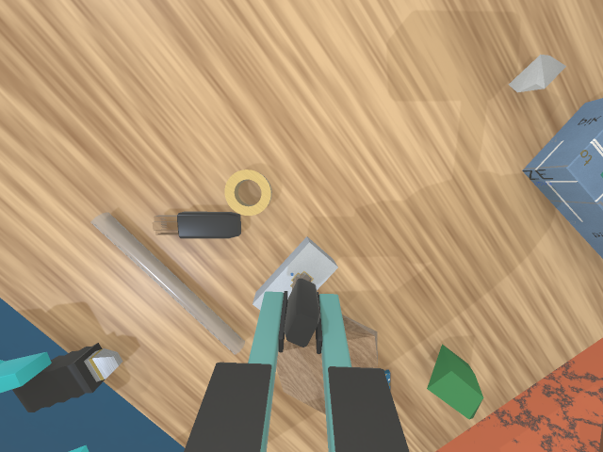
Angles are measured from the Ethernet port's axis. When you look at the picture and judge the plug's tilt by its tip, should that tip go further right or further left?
The tip should go further left.
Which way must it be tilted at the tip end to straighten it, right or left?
left
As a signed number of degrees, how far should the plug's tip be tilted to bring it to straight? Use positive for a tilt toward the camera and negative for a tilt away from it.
+3.4°
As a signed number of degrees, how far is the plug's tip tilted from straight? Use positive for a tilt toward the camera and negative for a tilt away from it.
-3.4°
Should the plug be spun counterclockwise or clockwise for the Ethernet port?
Clockwise
